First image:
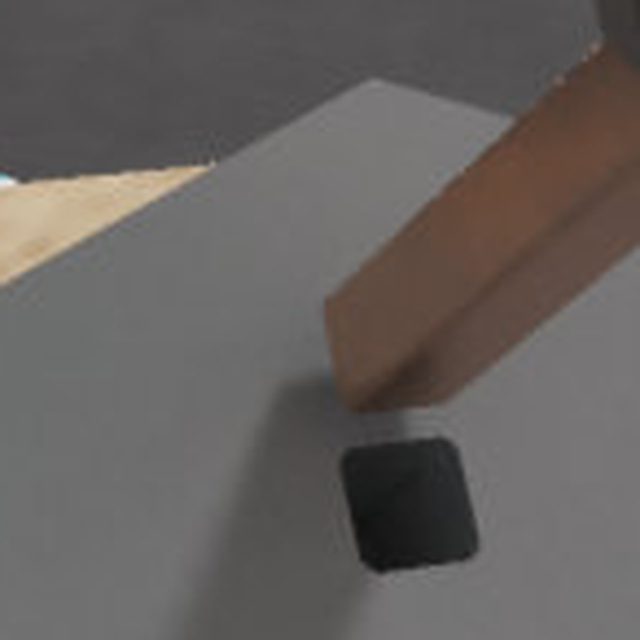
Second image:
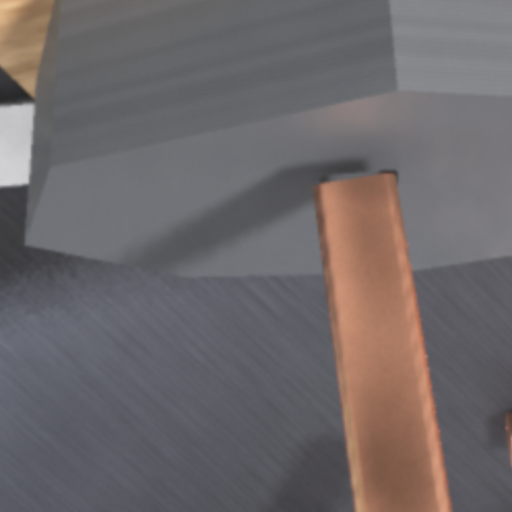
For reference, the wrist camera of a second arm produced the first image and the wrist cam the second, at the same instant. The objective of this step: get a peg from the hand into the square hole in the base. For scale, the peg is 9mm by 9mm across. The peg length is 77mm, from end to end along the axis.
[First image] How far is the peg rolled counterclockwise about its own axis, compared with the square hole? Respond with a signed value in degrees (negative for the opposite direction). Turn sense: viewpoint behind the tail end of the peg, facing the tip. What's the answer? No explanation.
0
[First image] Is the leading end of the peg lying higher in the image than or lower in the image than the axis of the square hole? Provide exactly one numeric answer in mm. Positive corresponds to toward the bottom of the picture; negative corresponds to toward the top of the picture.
-10
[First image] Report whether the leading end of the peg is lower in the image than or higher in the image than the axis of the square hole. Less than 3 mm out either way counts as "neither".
higher
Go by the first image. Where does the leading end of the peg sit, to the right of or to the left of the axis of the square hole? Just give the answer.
left
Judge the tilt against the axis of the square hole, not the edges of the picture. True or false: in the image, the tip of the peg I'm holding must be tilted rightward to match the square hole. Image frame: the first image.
True
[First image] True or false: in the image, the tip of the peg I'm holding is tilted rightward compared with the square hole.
False
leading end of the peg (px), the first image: x=387, y=349
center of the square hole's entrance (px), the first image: x=409, y=504
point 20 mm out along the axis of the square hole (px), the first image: x=504, y=417
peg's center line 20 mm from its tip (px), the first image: x=500, y=251
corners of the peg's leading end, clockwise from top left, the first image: x=317, y=295, x=429, y=286, x=457, y=403, x=344, y=415
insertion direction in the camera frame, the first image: [-0.30, 0.42, 0.86]
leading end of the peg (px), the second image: x=355, y=188
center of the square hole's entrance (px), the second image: x=359, y=182
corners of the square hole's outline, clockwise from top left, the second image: x=318, y=176, x=398, y=169, x=398, y=188, x=323, y=194
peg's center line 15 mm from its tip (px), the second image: x=376, y=331
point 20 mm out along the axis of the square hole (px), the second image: x=372, y=358
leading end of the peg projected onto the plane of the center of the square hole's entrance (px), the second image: x=353, y=159
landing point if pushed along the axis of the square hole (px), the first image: x=373, y=364
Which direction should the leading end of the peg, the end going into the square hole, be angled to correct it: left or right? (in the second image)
right
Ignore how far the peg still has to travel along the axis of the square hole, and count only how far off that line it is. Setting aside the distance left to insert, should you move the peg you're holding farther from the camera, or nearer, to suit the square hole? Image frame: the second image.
Farther
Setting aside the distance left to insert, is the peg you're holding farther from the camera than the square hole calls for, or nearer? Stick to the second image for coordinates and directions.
Nearer
